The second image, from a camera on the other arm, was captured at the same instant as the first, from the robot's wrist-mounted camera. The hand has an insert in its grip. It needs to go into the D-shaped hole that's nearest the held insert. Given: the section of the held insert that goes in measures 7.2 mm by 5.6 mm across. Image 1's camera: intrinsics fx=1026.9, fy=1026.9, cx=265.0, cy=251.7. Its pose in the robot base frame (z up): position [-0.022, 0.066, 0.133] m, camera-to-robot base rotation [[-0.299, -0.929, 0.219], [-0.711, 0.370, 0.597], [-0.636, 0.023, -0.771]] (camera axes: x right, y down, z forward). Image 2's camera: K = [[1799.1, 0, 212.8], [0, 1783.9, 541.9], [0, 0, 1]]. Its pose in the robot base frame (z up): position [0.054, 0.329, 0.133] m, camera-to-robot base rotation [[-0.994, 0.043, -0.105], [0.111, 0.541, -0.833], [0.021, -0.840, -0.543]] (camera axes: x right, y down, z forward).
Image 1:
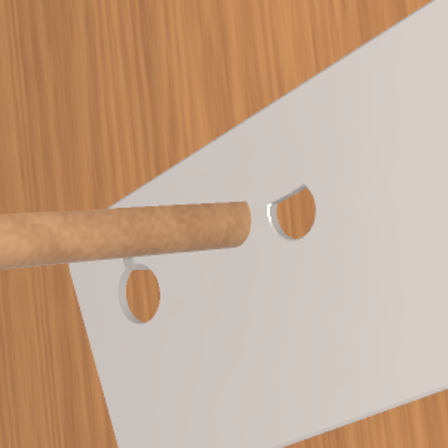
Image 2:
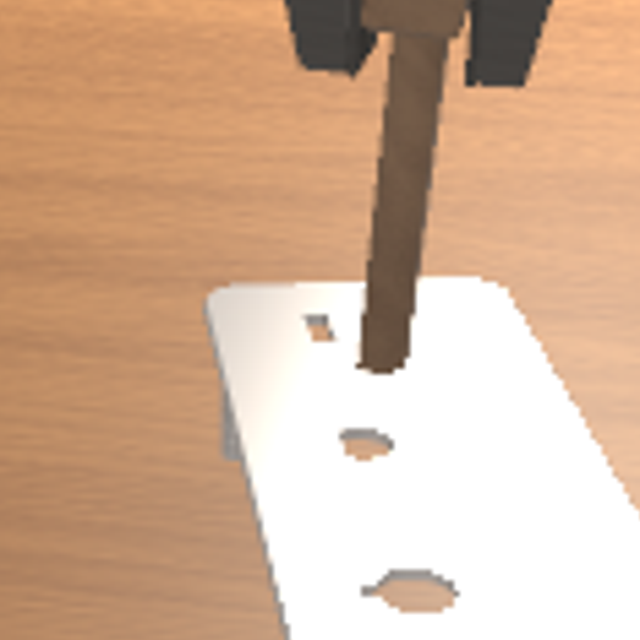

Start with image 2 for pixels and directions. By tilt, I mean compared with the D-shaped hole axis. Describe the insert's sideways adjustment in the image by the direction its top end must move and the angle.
Left, 1.7°
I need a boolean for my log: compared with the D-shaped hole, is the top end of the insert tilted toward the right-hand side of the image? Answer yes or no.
yes
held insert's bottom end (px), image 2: (378,356)
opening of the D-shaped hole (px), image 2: (362,443)
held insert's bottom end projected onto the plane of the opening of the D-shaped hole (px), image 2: (371,444)
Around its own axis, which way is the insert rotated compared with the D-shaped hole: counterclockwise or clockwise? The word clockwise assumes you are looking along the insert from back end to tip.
clockwise
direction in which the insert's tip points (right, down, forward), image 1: [0.73, -0.07, 0.68]
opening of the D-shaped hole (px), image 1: (291,210)
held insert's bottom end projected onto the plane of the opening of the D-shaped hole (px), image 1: (291,219)
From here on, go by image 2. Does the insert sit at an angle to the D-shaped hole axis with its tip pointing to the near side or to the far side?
far side
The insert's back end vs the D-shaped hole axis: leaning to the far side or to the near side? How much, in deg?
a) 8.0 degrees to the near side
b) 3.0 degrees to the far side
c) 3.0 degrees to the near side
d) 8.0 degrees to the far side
a
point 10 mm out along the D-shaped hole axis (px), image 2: (367,370)
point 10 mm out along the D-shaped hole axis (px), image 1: (242,210)
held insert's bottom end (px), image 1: (231,219)
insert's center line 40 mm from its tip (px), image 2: (414,38)
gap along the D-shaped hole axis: 12 mm
